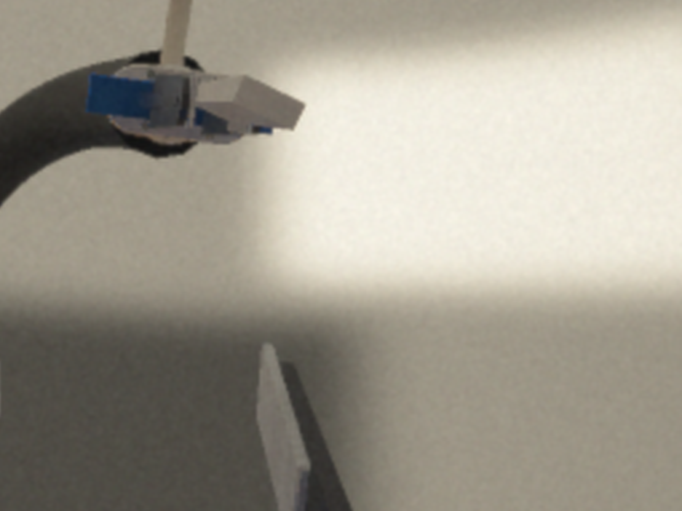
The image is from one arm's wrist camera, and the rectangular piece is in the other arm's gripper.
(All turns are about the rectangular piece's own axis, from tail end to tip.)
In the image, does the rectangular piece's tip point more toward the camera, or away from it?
toward
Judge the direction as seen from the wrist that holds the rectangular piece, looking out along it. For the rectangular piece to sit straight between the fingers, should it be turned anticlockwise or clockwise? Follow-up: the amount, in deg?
18° clockwise
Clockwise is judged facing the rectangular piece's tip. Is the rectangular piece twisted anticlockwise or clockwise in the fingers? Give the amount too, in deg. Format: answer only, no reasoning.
18° clockwise
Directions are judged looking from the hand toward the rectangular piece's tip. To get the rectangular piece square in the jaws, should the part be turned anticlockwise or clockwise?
clockwise
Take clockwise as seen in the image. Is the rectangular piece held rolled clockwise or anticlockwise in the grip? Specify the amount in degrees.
18° clockwise
